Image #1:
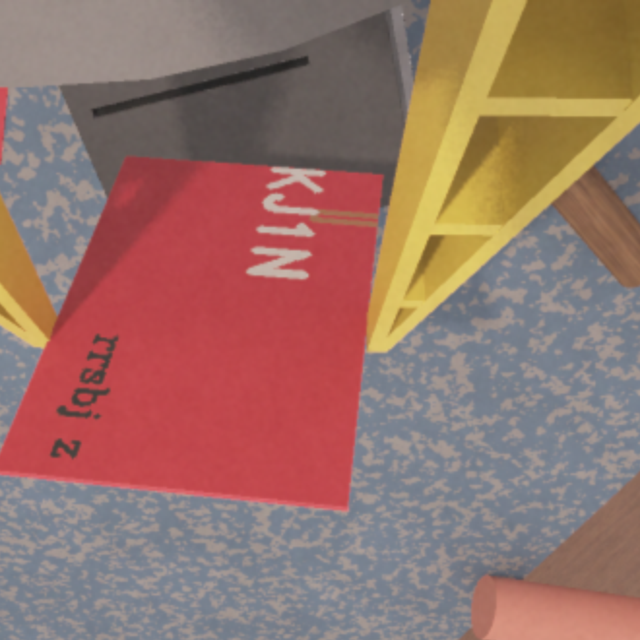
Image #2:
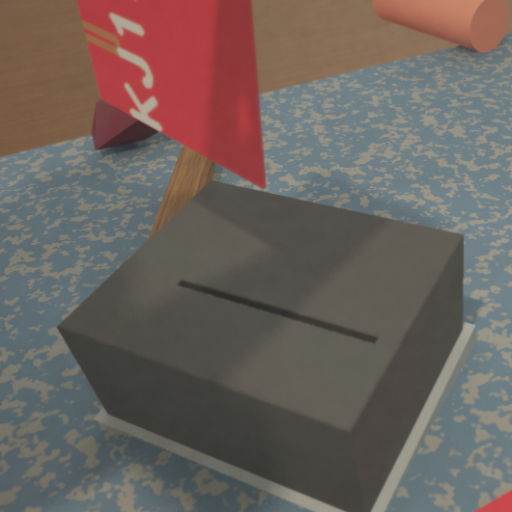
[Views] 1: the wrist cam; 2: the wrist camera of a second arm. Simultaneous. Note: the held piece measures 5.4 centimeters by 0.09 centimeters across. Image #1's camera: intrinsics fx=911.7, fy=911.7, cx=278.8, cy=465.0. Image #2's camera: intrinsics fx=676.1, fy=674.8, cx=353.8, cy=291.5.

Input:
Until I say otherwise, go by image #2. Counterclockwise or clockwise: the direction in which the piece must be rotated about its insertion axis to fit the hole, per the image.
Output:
counterclockwise
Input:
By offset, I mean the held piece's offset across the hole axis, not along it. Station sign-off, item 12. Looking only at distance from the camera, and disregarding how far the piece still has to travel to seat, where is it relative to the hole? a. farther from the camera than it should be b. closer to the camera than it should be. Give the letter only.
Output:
a
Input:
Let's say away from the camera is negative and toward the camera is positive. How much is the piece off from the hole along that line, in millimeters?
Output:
-13.9 mm
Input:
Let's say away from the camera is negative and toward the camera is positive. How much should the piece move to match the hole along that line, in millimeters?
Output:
+13.9 mm
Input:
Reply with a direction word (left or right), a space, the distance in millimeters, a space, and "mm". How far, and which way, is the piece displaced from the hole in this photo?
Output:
left 9.4 mm
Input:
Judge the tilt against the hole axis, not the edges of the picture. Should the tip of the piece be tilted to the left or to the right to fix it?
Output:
The tip should be tilted to the right.
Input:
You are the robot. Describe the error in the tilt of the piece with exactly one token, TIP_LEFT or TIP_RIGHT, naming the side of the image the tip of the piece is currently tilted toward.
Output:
TIP_LEFT
